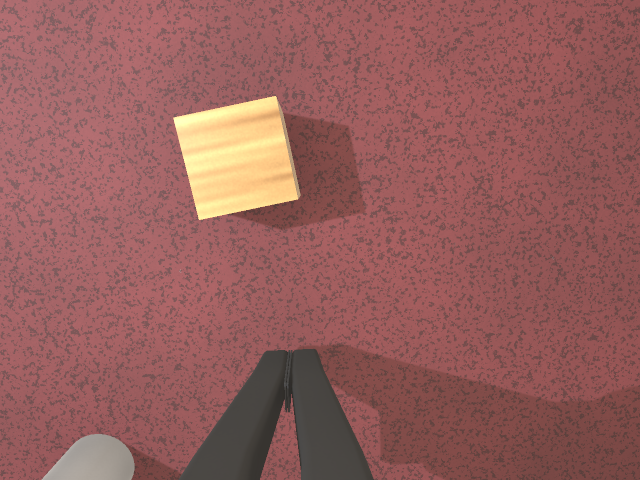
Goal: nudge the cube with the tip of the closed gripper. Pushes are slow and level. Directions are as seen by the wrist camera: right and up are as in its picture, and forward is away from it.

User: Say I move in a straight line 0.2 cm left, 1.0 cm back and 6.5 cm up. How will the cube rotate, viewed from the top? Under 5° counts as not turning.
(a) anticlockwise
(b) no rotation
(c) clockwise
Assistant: a
